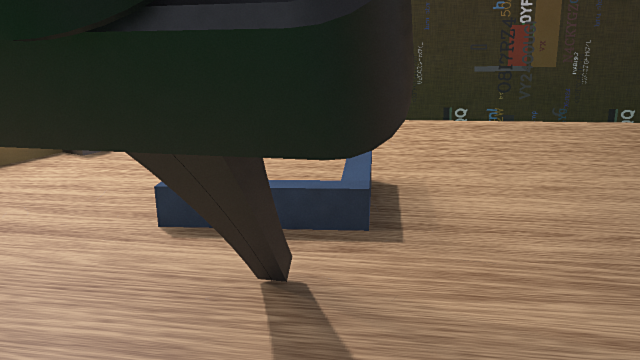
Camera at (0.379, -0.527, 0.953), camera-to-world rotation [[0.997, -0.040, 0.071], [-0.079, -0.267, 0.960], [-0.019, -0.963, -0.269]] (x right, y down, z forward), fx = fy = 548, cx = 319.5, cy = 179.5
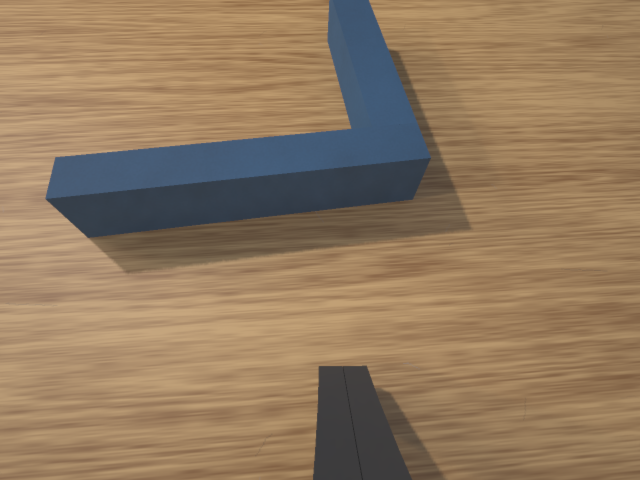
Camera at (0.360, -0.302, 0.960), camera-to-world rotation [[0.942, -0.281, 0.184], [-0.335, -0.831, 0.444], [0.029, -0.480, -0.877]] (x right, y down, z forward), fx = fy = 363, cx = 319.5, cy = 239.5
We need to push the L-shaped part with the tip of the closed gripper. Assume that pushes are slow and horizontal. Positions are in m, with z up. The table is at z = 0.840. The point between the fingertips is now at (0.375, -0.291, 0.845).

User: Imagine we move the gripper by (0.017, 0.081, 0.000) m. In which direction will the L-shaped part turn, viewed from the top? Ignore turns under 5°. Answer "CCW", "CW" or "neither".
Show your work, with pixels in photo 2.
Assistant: The push goes from (341, 382) to (308, 167).
In photo 2, it goes mostly up.
The center of mass is at (304, 130). Projected to the push's height, it's at (304, 144).
The push's line passes through the center of mass.
Pushing up, through the center of mass, slides it with almost no turn.
Answer: neither

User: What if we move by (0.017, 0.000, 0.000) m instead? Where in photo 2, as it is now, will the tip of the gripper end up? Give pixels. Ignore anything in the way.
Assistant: (394, 362)
